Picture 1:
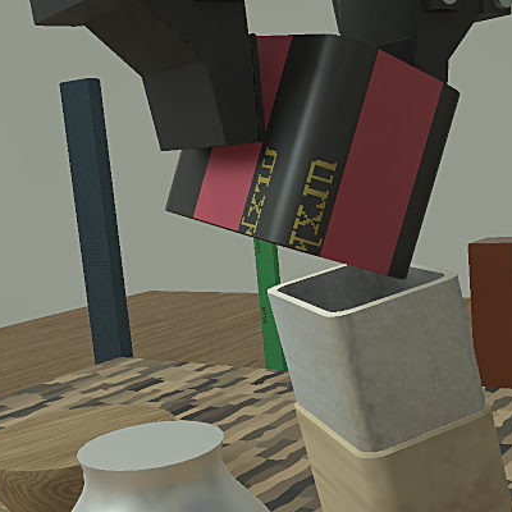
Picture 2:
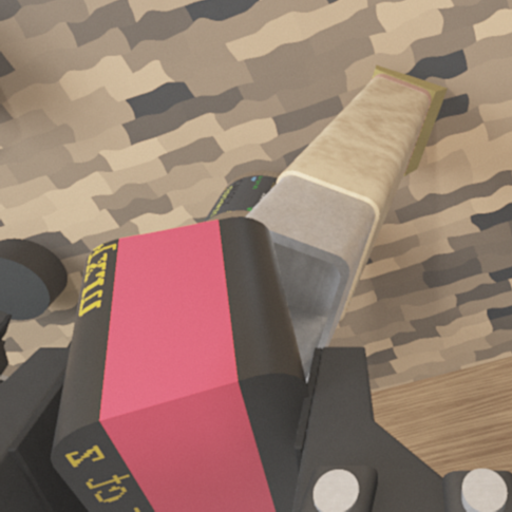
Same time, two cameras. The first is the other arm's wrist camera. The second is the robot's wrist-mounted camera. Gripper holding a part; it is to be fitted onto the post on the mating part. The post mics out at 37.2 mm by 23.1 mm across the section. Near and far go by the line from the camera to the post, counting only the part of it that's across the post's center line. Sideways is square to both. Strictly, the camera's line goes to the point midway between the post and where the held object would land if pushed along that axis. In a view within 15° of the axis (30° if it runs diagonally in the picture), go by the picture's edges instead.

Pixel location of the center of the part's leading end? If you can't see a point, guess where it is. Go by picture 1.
[279, 244]
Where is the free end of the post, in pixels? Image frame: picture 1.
[354, 282]
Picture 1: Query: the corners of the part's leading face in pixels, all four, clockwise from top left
[152, 207], [275, 241], [420, 285], [286, 248]
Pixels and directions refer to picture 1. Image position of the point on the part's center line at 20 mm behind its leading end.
[312, 130]
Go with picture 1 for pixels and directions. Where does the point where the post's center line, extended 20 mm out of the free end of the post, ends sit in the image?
[326, 169]
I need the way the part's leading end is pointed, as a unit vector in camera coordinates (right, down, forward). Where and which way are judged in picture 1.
[-0.28, 0.96, 0.05]
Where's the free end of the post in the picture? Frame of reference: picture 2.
[275, 313]
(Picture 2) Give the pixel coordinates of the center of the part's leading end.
[203, 315]
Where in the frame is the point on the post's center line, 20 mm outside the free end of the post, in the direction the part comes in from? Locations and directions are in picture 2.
[228, 390]
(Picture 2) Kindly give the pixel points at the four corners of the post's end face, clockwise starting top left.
[235, 217], [354, 261], [308, 394], [207, 357]
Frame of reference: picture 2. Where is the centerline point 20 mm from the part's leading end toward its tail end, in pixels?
[210, 414]
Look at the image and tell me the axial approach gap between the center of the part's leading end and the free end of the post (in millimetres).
9.8
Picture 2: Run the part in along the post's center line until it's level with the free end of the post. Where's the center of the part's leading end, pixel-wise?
[228, 283]
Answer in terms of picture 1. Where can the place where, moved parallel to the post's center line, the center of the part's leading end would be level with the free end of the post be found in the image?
[294, 298]
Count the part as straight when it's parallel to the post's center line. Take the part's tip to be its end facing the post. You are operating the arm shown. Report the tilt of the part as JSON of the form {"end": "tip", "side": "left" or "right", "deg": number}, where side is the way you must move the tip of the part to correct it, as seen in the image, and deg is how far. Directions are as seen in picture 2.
{"end": "tip", "side": "right", "deg": 31}
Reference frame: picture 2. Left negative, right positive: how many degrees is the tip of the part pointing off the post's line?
-31°
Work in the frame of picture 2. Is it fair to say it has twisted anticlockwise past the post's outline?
Yes
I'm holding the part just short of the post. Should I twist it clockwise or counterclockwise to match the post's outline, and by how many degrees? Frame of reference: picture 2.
Clockwise, 18 degrees.
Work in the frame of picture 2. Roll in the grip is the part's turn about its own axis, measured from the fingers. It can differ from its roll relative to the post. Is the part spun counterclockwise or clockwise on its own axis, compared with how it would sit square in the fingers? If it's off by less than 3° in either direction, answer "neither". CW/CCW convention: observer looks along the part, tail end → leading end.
neither
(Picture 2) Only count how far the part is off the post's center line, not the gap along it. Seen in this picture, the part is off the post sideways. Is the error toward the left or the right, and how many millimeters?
Toward the left, 10.7 mm
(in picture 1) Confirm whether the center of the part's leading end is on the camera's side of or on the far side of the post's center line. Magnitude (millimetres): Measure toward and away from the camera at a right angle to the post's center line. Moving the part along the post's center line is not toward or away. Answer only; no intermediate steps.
0.2 mm to the camera's side
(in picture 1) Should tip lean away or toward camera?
away
